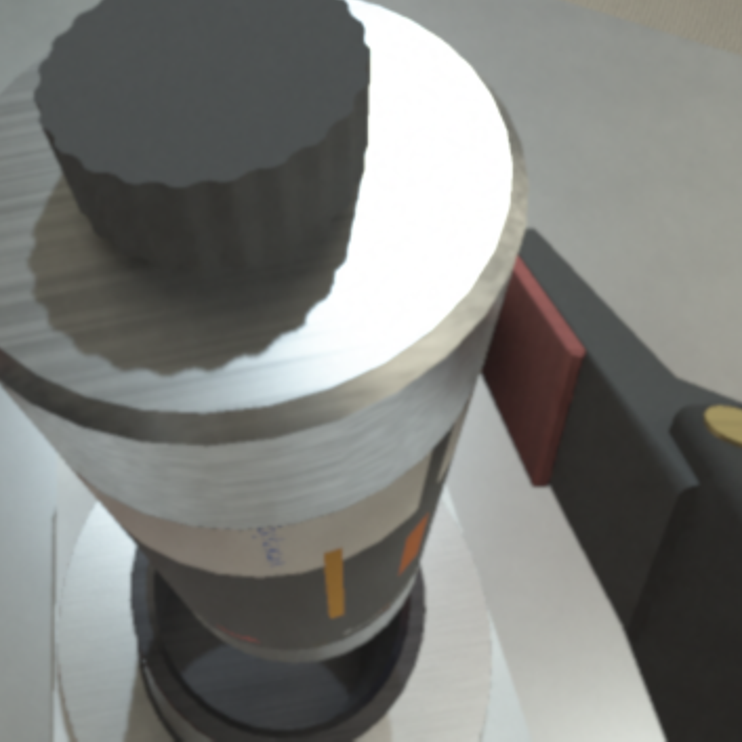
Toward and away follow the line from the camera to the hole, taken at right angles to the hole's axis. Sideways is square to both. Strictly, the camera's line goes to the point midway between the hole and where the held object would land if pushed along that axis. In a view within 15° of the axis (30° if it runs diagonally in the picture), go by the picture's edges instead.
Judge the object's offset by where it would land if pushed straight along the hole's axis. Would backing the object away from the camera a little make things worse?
Yes
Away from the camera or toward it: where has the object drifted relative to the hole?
Away from it
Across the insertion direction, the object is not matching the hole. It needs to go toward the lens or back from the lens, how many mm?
Toward the lens, 5 mm.
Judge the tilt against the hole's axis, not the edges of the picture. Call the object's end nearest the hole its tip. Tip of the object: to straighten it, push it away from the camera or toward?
Toward
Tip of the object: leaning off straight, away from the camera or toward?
Away
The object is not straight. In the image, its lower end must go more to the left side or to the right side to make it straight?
left
